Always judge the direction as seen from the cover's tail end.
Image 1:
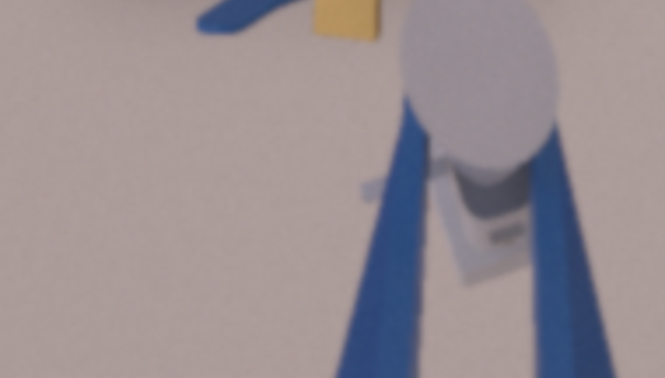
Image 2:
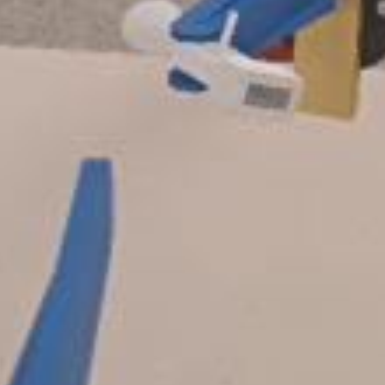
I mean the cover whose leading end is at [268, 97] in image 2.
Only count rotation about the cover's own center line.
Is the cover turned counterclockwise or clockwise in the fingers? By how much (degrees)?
19° counterclockwise
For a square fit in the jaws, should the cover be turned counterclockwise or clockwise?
clockwise
